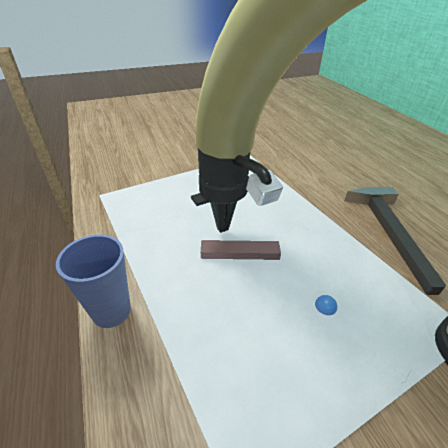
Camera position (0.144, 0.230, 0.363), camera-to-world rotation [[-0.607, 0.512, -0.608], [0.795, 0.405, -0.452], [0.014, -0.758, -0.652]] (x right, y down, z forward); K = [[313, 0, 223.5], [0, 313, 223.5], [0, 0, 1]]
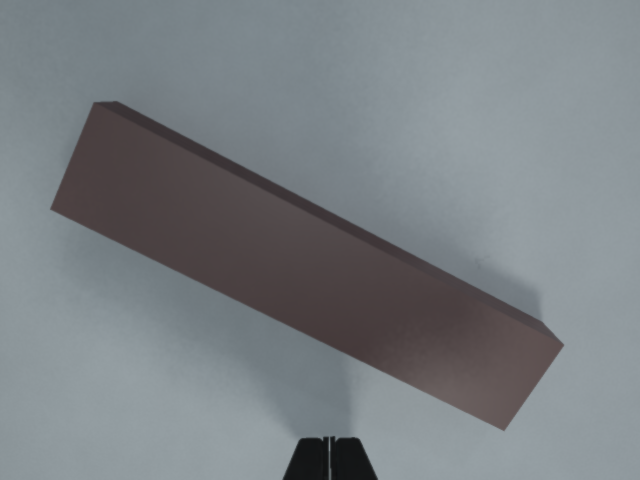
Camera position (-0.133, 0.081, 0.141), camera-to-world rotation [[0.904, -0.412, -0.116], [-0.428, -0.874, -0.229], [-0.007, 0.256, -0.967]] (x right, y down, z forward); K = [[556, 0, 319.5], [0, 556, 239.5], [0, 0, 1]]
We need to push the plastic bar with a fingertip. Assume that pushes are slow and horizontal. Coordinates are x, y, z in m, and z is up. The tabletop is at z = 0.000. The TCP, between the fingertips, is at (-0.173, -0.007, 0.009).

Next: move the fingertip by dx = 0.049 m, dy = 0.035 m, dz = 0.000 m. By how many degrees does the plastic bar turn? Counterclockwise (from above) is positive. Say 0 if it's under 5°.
31

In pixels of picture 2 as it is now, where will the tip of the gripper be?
(446, 273)

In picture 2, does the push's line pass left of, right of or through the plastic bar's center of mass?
Right of it
